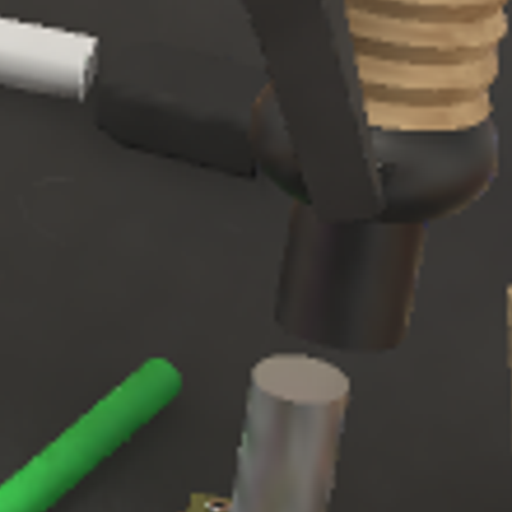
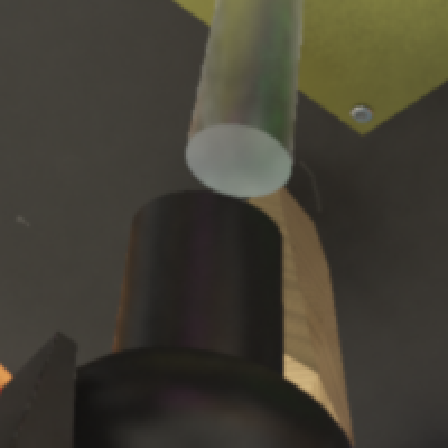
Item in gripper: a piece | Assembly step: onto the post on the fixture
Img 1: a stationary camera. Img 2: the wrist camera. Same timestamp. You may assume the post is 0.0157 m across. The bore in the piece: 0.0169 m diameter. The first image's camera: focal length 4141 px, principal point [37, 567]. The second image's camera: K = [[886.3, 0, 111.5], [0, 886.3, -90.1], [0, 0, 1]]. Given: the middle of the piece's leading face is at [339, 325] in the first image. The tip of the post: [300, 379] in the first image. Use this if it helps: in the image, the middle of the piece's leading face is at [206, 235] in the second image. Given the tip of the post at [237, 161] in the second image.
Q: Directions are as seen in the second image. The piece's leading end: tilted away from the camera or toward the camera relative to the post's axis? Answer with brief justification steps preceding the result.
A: If it were straight, the piece would be seen about 54° from end-on
It's seen about 57° from end-on
Its rear end leans 57 - 54 = 3° away from the camera, so its leading end points toward the camera
Answer: toward
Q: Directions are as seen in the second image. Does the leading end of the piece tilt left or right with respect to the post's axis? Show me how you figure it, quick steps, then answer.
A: Leading end at [206, 235]
20 mm back along its center line: [196, 378]
If it were straight, that would be at [184, 371]
The difference has a component of 12.7 px right
At about 8.22 px/mm, that's 12.7 / 8.22 = 1.5 mm
Its rear end leans asin(1.5 / 20) = 4° that way, so its leading end points left
Answer: left
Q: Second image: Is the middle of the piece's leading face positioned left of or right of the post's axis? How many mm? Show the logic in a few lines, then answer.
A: Leading end at [206, 235], post at [237, 161]
Gap along the axis ≈ 11.0 mm
Pushed straight on, it lands at [216, 174]
Its miss has a component of 19.5 px left
Scale that way ≈ 6.75 px/mm
Offset = 19.5 / 6.75 = 2.9 mm
Answer: left, 2.9 mm
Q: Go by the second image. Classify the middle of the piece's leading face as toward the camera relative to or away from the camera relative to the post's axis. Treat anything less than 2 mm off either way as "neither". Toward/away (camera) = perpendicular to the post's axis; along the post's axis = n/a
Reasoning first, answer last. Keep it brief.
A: The second image: leading end at [206, 235], post at [237, 161]
The first image: leading end at [339, 325], post at [300, 379]
Let g be the gap along the axis, d the offset away from the second image's camera, and s the offset to the right in the second image
s ≈ -2.9 mm
In the second image it looks 10.7 mm out along the axis: 0.76 g + 0.66 d + 0.01 s = 10.7
In the first image it looks 4.6 mm across the axis (right is positive): 0.87 d - 0.5 s = 4.6
Solving: g = 11.0 mm, d = 3.6 mm
Answer: away
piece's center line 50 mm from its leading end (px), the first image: [394, 28]
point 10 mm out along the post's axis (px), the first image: [309, 324]
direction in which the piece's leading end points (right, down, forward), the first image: [-0.14, 0.89, 0.43]
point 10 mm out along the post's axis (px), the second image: [230, 217]
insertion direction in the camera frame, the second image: [0.22, -0.54, 0.81]
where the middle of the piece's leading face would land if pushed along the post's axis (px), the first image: [329, 385]
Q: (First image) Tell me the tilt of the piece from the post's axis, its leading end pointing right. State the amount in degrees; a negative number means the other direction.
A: -1
